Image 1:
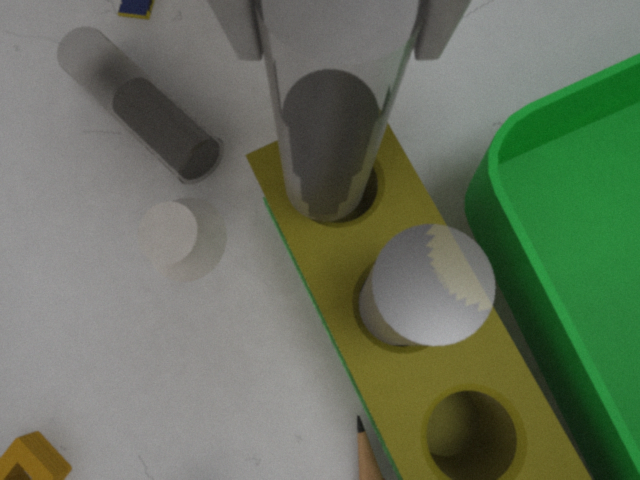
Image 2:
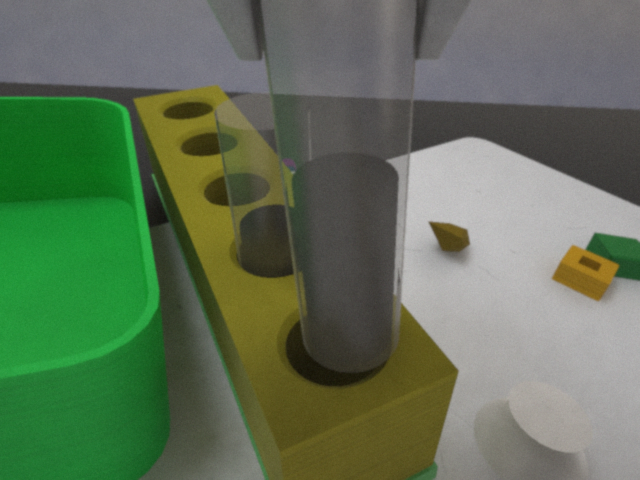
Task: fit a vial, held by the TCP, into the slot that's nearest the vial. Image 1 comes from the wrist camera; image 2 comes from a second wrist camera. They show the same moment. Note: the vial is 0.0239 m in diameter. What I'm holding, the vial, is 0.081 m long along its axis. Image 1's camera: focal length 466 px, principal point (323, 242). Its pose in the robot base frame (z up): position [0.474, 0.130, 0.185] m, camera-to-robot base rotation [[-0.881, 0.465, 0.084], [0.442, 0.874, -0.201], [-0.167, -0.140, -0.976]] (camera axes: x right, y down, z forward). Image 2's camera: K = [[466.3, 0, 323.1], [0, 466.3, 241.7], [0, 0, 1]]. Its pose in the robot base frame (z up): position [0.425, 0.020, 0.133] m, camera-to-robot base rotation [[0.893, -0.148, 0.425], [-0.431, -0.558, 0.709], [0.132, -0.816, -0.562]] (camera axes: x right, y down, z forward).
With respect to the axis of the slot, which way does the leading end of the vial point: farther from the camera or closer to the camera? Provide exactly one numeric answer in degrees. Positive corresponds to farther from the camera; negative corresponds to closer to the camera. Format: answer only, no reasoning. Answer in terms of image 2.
0
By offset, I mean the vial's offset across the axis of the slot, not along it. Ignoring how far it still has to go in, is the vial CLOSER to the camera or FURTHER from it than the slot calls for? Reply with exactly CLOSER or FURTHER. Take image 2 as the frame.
FURTHER
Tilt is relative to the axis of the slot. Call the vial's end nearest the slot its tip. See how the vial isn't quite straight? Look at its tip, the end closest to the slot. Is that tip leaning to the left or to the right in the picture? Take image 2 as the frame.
Right
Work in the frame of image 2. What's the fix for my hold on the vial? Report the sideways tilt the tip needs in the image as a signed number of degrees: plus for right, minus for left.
-3°
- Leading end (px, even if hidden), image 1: (324, 184)
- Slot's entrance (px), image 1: (338, 182)
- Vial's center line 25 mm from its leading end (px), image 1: (327, 151)
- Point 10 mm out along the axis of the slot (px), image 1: (338, 170)
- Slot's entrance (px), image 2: (334, 339)
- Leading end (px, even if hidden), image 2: (350, 334)
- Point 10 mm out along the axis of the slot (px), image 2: (334, 311)
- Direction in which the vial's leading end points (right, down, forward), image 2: [0.06, 0.78, 0.62]
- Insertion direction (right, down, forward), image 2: [0.01, 0.78, 0.62]
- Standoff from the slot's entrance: 0.7 mm
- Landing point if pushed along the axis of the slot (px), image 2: (350, 336)
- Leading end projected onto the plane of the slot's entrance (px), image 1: (324, 185)
